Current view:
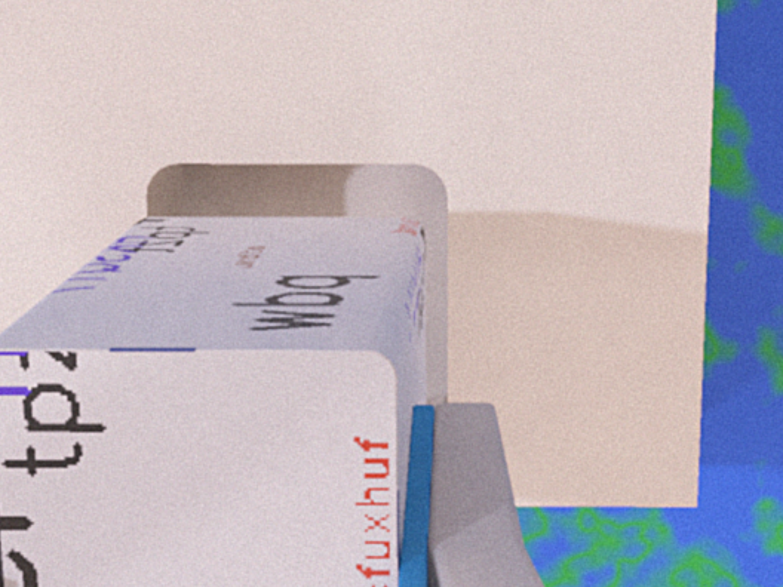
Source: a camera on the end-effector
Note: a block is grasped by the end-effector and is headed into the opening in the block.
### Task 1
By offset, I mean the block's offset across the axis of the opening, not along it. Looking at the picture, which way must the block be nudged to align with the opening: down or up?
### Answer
Up
